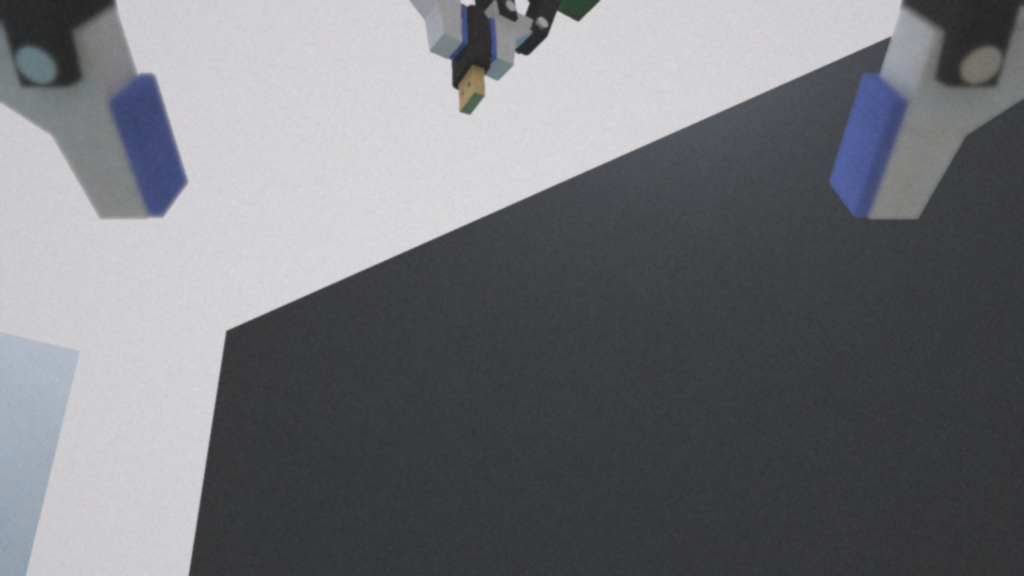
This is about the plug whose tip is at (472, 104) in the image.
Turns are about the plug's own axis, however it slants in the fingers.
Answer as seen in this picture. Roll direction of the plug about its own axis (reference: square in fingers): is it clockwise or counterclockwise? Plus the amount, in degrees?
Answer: Counterclockwise, 7°

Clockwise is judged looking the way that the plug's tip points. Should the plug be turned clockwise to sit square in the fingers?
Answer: No

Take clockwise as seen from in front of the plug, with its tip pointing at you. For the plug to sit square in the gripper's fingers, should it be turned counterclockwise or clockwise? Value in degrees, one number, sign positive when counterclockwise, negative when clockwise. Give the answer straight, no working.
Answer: -7
